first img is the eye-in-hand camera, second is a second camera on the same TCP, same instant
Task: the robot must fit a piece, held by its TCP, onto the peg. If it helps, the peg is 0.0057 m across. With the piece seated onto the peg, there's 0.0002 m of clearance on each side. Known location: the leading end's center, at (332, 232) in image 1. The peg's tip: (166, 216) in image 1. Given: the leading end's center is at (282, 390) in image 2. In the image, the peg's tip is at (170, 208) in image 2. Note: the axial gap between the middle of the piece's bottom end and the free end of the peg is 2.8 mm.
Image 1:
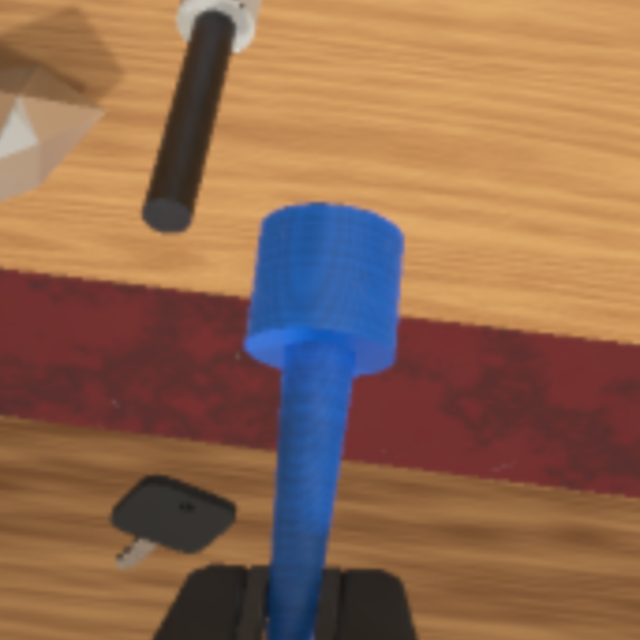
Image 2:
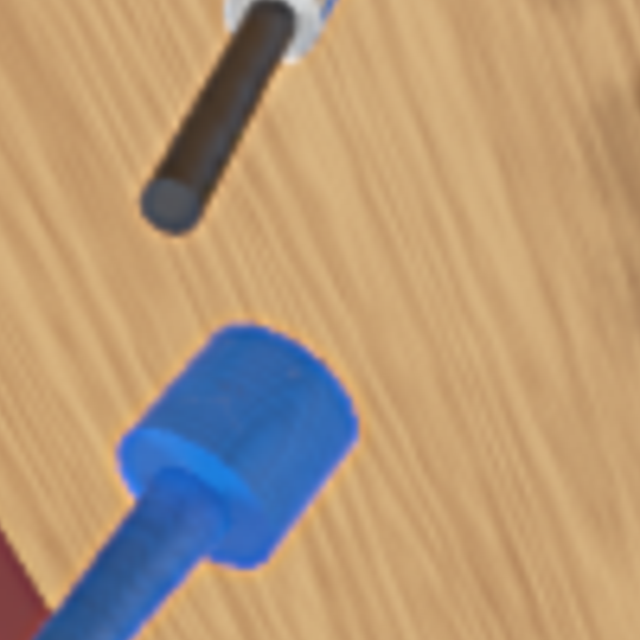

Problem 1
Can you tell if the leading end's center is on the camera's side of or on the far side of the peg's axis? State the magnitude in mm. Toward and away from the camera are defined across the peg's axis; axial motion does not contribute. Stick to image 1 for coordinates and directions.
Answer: 5.5 mm to the camera's side

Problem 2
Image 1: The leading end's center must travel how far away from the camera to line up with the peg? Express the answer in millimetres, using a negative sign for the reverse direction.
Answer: 5.5

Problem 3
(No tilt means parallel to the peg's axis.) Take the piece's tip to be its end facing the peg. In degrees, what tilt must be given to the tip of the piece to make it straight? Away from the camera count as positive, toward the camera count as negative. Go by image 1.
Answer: +20°

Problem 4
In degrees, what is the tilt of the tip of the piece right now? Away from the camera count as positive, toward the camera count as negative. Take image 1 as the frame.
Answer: -20°

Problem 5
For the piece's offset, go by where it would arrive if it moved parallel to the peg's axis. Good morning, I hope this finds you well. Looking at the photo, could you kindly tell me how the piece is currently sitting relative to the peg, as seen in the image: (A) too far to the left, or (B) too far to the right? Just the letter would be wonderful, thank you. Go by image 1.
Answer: B

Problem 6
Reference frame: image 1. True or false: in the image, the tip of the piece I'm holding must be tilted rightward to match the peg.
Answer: True

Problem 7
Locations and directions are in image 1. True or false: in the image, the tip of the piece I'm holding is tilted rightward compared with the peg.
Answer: False
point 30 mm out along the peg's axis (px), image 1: (110, 438)
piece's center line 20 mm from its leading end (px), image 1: (314, 408)
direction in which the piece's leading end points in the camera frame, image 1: [0.06, -0.91, 0.41]
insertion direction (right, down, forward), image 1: [0.04, -0.72, 0.70]
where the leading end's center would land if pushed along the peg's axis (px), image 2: (289, 370)
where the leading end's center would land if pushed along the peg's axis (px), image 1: (335, 214)

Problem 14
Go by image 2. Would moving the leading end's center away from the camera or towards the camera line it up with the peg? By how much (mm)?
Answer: 11.3 mm towards

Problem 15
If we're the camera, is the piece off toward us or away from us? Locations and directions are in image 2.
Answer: away from us

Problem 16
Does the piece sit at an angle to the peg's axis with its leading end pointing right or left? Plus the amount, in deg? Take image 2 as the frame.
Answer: 14 degrees right
